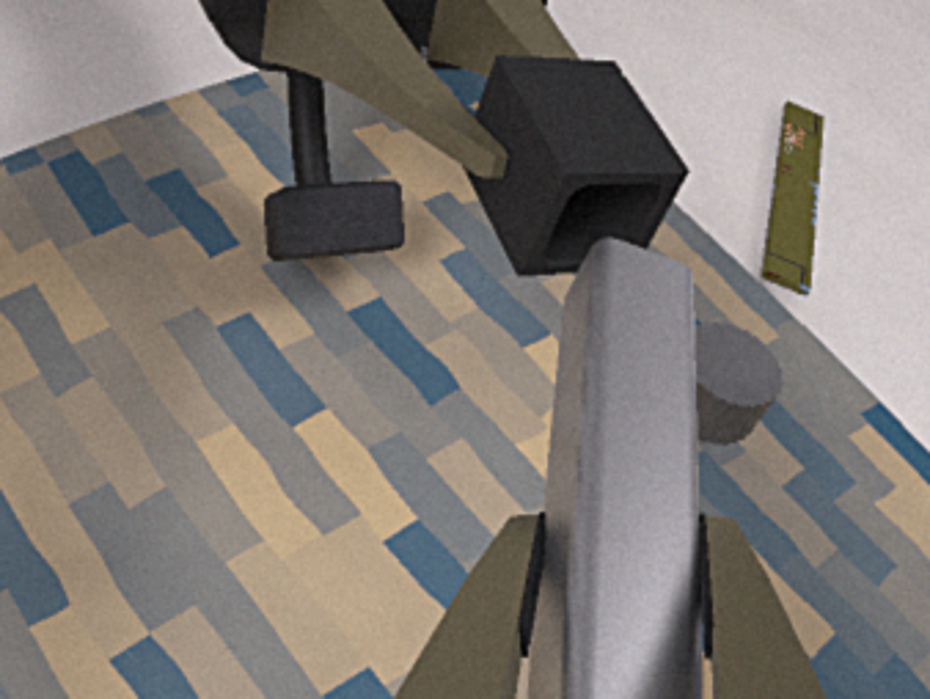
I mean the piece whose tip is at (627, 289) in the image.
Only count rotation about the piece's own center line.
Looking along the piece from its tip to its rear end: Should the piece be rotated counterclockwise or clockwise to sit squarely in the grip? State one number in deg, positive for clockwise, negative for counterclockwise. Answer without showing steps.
25

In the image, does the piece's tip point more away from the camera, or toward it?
away
